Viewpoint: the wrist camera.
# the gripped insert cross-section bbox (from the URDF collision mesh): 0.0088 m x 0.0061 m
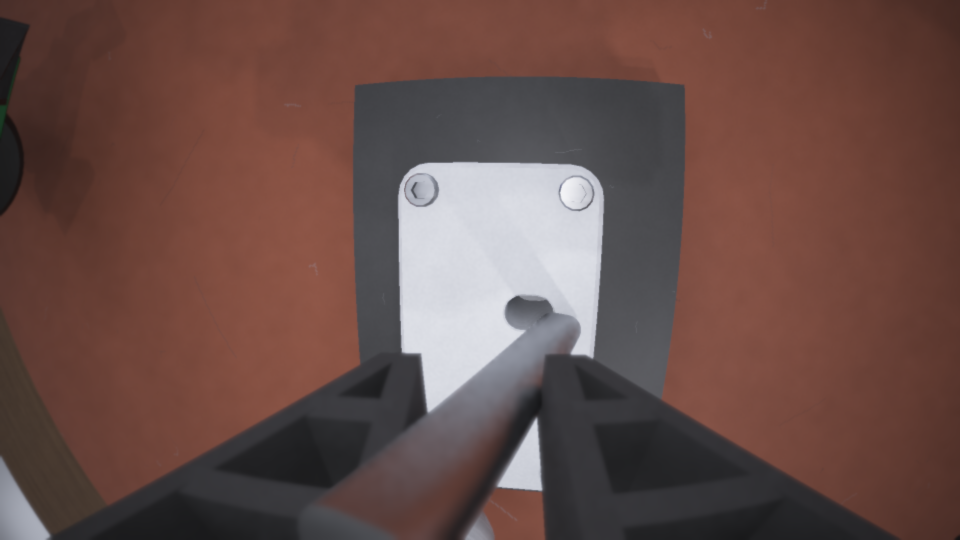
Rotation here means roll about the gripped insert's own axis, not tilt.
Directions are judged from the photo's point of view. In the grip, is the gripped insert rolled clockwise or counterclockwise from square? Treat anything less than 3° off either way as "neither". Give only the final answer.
Clockwise
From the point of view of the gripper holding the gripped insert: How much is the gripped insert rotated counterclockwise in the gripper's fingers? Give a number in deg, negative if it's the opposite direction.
-7
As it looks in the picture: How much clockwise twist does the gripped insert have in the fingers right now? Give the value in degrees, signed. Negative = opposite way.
7
